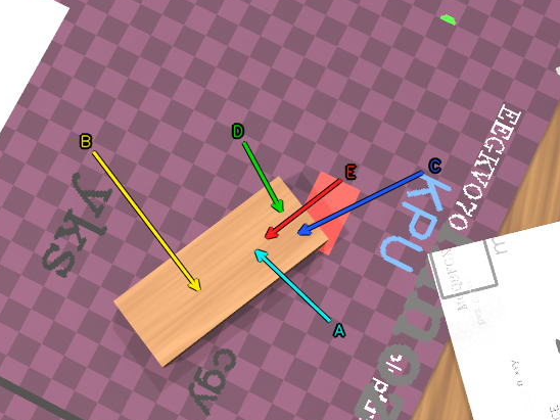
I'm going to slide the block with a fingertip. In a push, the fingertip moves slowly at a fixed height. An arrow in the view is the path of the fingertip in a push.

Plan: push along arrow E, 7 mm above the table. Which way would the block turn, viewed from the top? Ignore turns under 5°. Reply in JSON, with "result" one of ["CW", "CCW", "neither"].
{"result": "neither"}
